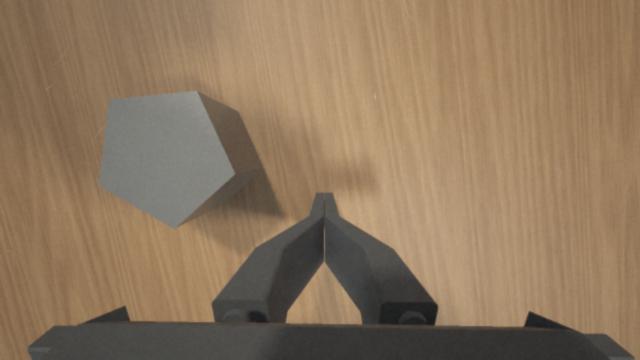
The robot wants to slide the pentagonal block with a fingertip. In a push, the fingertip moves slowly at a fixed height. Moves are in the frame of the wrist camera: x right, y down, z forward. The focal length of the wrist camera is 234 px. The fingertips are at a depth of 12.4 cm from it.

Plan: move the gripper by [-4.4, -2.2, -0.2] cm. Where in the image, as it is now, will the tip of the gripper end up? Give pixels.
[240, 171]

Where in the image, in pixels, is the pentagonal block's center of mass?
[193, 156]

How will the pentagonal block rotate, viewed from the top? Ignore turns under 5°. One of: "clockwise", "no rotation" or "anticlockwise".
no rotation
